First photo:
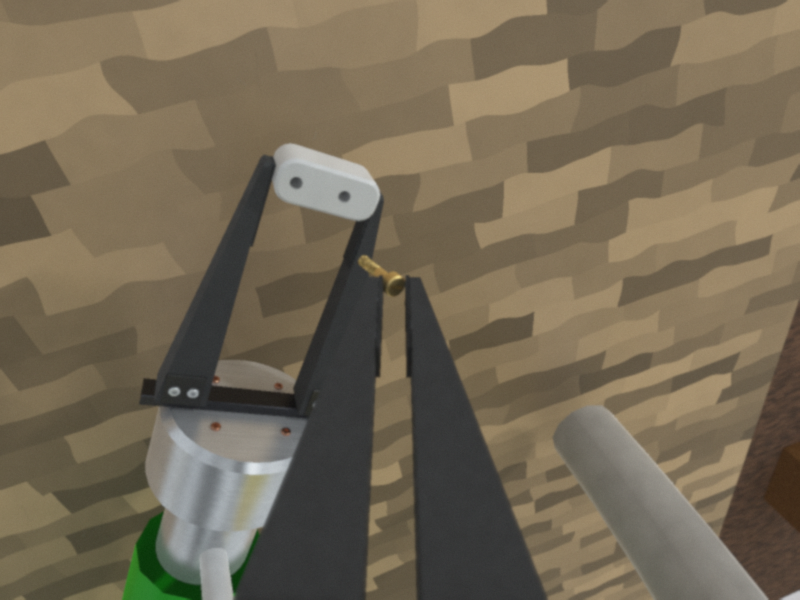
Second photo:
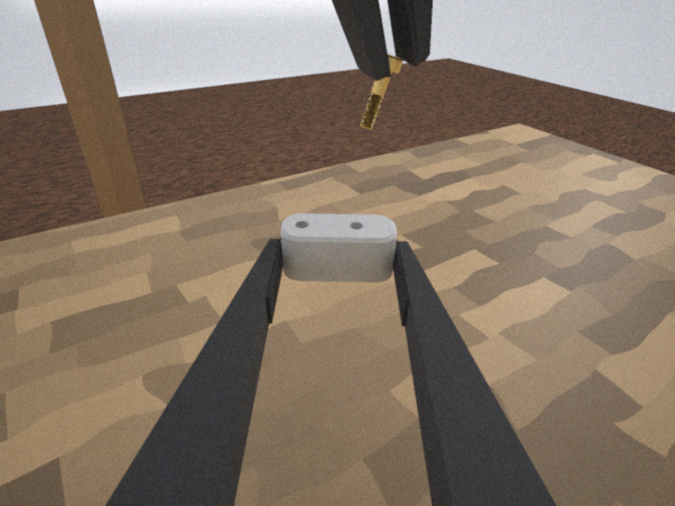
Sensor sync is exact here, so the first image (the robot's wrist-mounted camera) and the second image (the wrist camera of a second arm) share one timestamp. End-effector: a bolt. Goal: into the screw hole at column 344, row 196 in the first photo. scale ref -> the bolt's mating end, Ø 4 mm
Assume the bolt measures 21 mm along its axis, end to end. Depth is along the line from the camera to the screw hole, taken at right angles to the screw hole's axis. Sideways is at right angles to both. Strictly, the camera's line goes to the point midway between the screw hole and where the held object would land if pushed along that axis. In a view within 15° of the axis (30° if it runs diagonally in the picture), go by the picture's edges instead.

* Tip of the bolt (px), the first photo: (362, 260)
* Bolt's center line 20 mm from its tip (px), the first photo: (394, 285)
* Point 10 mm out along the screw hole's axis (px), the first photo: (349, 206)
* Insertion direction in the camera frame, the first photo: [-0.28, -0.54, 0.79]
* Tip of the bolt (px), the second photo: (365, 127)
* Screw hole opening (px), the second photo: (356, 225)
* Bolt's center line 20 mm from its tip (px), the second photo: (389, 58)
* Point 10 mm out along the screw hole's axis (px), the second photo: (357, 202)
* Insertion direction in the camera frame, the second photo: [-0.01, 0.81, 0.59]
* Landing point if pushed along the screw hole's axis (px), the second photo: (359, 236)
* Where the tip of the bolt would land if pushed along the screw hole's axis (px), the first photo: (341, 213)
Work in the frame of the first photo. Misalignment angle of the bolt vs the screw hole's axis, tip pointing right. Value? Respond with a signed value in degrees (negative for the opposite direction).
-17
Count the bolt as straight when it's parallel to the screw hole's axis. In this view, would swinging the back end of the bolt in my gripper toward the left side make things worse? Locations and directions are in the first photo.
No
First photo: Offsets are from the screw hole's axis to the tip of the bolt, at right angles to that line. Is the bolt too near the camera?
No
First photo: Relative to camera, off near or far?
Far
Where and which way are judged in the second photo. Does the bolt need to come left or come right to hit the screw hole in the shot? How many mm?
Left, 1.5 mm
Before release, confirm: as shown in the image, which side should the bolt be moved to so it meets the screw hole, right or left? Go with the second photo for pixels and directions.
Left
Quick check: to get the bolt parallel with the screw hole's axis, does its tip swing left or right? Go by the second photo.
Right
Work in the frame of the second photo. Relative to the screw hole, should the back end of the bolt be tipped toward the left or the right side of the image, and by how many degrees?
Toward the left side, 16 degrees
